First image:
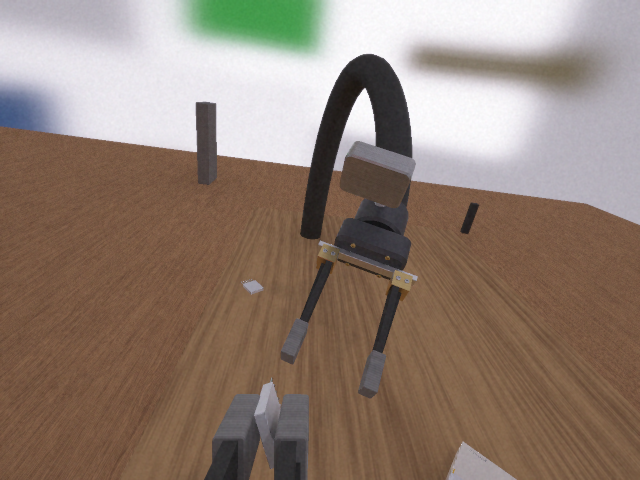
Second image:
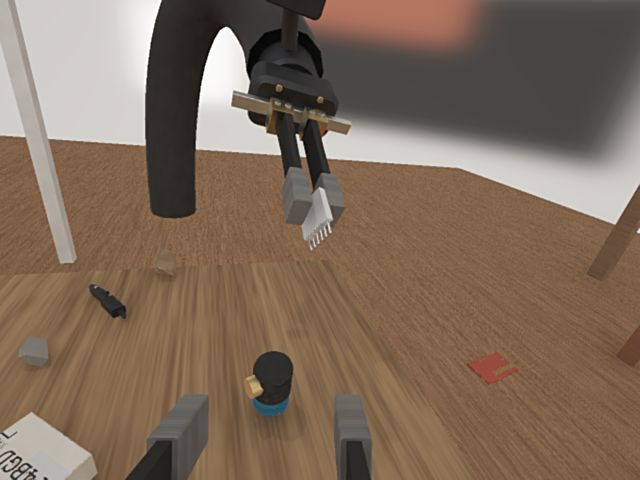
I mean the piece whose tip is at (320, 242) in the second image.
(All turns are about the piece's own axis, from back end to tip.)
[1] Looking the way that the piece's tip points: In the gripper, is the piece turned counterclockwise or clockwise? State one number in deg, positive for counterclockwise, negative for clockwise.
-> 17.2
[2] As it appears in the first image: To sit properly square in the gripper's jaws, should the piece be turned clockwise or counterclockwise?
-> Clockwise
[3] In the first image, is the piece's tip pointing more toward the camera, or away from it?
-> Away
